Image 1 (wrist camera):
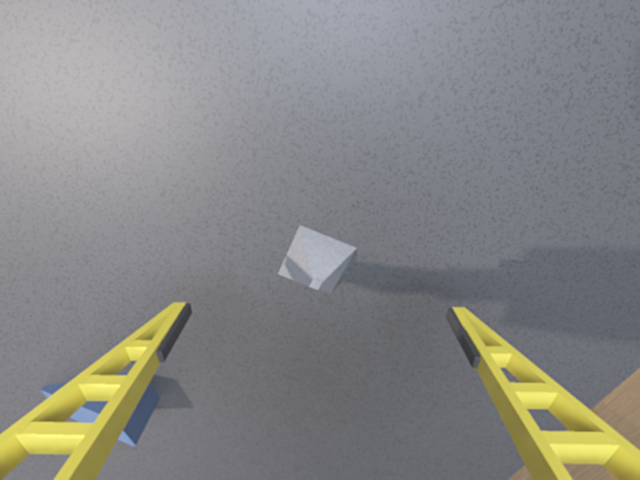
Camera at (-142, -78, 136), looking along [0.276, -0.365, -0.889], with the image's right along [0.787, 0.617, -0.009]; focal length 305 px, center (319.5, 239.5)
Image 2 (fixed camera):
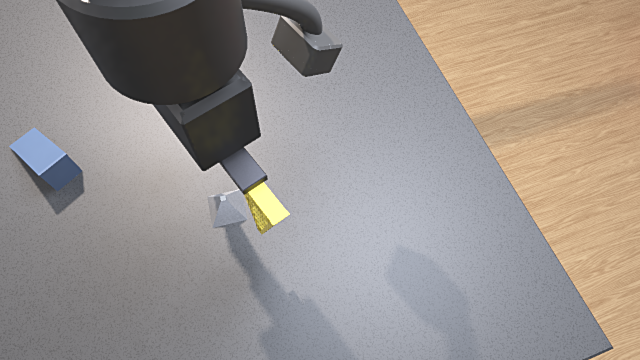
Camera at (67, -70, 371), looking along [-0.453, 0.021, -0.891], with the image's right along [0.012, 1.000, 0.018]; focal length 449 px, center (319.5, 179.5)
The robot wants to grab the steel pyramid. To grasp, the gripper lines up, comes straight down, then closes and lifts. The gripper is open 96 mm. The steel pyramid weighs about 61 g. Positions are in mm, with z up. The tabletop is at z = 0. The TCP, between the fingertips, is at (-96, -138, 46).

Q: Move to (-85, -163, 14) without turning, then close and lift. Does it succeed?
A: No

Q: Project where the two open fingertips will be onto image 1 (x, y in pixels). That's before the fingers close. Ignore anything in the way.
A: (211, 307) and (400, 310)

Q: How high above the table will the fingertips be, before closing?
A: 14 mm
